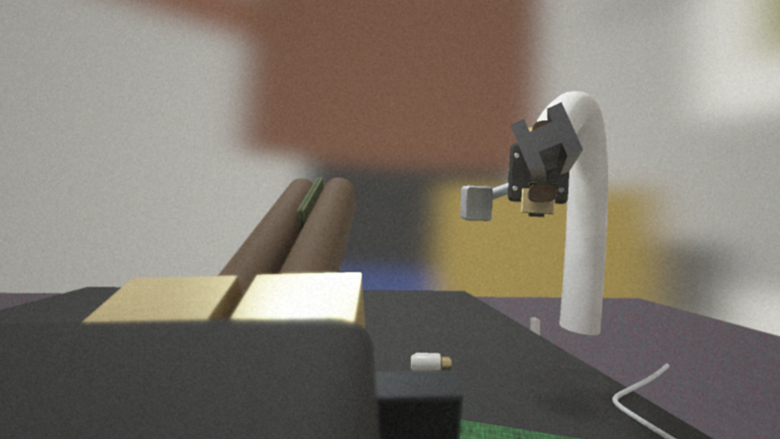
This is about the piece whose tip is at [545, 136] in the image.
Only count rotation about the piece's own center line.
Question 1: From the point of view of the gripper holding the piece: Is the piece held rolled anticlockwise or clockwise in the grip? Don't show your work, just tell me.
clockwise
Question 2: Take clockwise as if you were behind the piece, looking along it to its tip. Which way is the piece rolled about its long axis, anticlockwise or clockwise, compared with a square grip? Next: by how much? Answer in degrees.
clockwise, 24.3 degrees
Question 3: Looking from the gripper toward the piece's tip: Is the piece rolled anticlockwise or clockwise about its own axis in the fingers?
clockwise
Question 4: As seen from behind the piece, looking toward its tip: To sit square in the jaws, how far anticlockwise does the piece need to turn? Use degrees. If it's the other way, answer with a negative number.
24.3
